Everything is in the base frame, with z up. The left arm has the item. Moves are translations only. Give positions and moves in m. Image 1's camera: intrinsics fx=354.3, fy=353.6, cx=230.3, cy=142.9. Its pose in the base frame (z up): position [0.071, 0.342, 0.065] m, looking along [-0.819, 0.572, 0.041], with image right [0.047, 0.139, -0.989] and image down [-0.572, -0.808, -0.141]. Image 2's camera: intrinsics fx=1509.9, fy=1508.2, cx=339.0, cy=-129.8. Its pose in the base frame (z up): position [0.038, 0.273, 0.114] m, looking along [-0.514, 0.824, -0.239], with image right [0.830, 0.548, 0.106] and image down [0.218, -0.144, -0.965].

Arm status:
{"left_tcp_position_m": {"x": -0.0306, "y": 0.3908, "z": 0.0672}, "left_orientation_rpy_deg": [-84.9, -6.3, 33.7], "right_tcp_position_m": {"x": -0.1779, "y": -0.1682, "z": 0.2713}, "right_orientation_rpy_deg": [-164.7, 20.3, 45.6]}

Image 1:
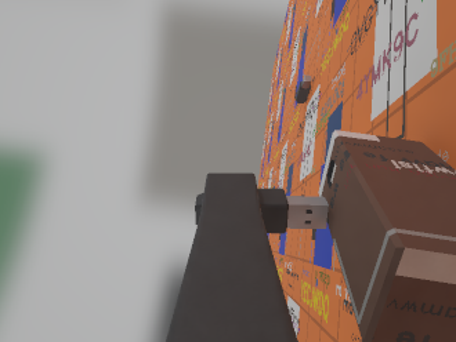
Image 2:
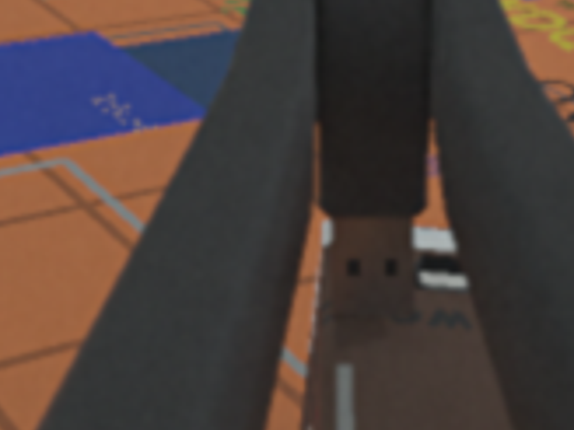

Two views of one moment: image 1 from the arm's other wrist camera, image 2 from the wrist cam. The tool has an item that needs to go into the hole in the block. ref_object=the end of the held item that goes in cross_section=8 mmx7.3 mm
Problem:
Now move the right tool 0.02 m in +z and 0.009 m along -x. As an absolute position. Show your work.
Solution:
Now at {"x": -0.1779, "y": -0.1682, "z": 0.2713}
Move by {"x": -0.0090, "y": 0.0000, "z": 0.0200}
x: -0.1779 - 0.0090 = -0.1869
y: -0.1682 + 0.0000 = -0.1682
z: 0.2713 + 0.0200 = 0.2913
So: {"x": -0.1869, "y": -0.1682, "z": 0.2913}
